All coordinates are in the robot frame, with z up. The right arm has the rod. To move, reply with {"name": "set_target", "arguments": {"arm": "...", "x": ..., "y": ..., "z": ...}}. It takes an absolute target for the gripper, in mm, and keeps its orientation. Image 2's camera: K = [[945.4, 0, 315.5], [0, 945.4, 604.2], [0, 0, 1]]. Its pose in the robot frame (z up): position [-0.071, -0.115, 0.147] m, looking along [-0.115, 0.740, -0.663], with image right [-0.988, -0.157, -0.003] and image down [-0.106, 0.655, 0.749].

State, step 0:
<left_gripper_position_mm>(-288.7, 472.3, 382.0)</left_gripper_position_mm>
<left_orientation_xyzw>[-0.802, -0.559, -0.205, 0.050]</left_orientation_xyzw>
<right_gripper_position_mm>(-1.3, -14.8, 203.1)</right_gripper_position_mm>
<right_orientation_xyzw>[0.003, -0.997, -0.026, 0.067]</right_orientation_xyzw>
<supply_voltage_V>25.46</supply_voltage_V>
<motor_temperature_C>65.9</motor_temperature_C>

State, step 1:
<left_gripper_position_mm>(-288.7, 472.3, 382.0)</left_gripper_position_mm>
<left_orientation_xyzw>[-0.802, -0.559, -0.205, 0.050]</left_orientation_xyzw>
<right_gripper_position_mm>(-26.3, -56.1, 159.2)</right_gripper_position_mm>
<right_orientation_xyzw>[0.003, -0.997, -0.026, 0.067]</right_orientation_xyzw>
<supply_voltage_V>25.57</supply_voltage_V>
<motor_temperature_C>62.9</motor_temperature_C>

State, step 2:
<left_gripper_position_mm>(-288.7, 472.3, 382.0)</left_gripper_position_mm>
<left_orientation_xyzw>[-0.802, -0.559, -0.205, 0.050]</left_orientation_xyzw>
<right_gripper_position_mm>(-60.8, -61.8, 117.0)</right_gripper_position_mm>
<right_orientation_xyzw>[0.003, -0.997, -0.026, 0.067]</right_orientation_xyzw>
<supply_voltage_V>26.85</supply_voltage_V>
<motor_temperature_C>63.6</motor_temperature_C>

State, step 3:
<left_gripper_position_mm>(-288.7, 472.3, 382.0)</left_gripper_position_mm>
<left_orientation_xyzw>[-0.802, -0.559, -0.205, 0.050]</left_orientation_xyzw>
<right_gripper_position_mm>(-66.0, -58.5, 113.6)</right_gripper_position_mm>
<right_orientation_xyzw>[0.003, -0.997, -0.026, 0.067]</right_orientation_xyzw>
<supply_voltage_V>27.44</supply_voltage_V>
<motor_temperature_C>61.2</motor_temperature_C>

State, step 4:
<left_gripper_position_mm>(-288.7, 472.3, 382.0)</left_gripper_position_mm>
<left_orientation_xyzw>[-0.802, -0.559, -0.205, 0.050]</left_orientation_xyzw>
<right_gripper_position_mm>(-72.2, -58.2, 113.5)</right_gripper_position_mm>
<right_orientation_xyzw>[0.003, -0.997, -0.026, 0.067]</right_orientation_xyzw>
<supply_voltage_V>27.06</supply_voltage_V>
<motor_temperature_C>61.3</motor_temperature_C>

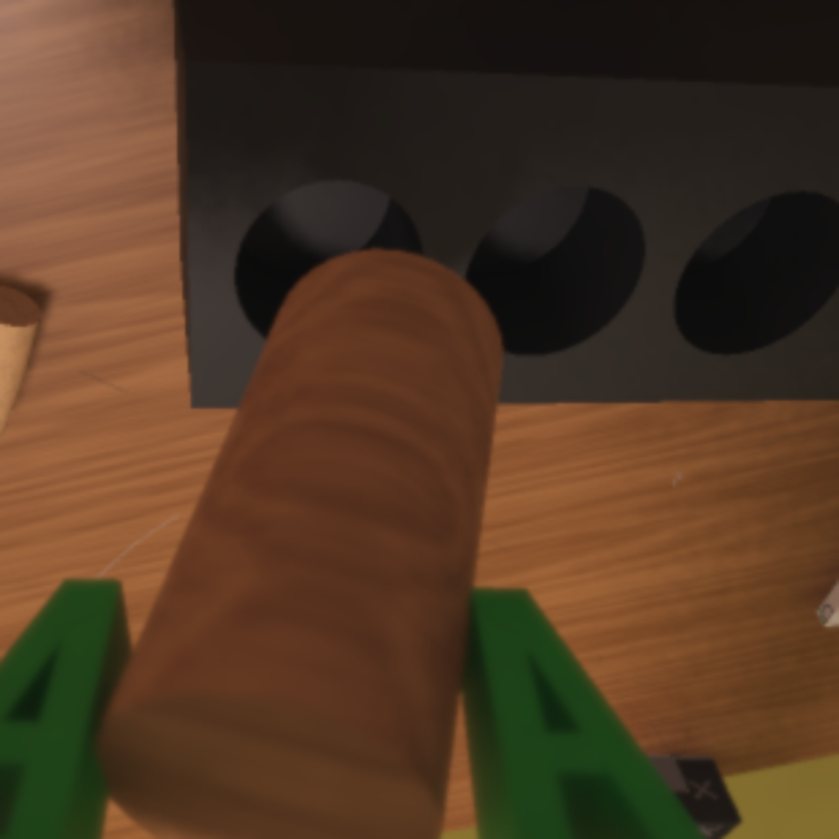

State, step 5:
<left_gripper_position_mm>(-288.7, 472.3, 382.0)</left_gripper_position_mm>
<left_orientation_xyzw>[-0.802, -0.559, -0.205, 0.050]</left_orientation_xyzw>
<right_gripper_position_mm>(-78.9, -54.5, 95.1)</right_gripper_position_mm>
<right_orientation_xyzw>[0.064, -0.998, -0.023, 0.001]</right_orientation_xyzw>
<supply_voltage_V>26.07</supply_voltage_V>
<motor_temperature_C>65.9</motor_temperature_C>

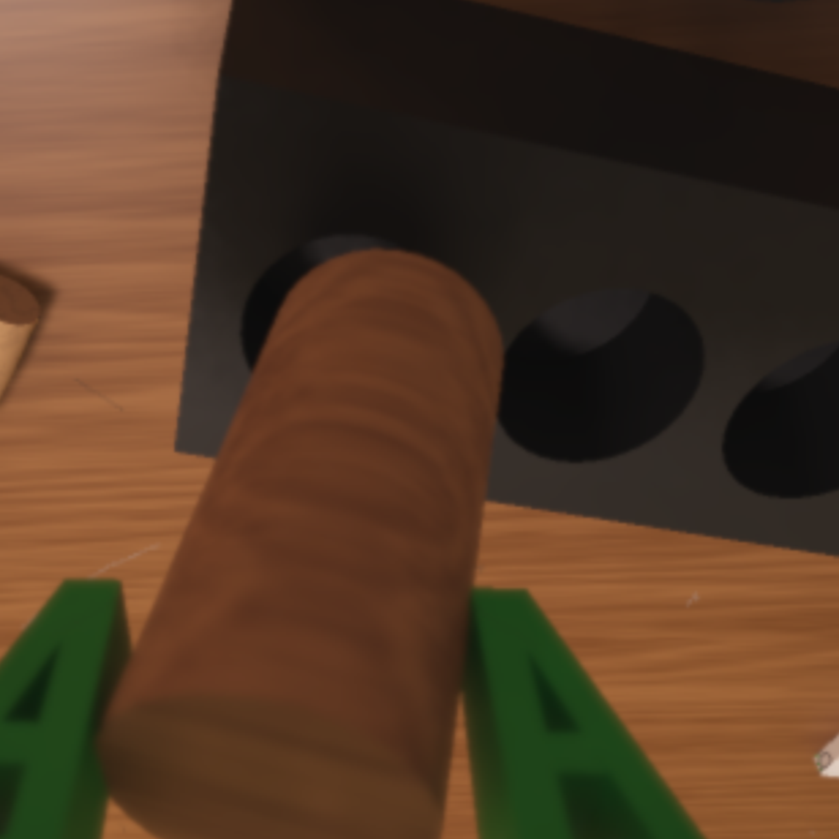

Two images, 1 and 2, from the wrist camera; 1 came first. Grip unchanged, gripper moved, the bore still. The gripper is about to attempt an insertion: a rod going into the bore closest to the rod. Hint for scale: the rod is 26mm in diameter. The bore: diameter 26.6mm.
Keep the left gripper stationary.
{"name": "set_target", "arguments": {"arm": "left", "x": -288.7, "y": 472.3, "z": 382.0}}
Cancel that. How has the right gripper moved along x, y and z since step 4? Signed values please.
(-6.7, 3.7, -18.4)
